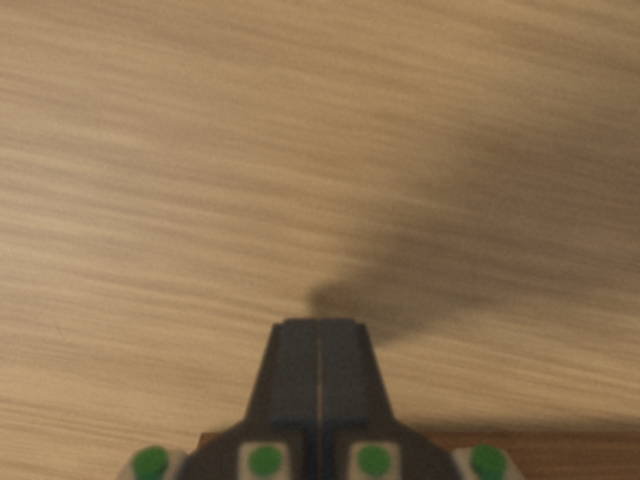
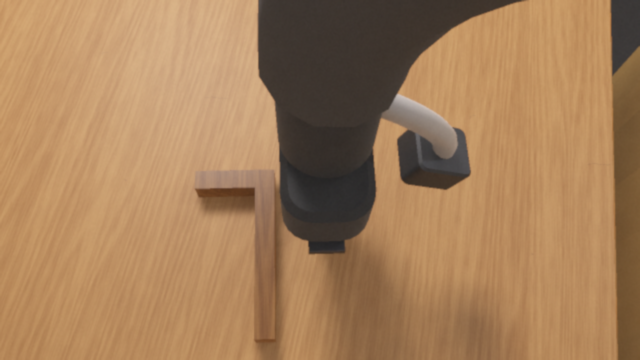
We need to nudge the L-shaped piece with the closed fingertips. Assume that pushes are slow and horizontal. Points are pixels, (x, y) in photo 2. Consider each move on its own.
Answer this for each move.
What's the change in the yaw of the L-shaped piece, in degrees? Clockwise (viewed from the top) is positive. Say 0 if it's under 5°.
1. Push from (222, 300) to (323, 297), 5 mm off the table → -39
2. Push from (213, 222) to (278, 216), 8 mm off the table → 17
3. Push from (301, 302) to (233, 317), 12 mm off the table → 24
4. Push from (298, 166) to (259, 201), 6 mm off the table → -15
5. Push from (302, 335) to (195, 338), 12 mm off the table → 34
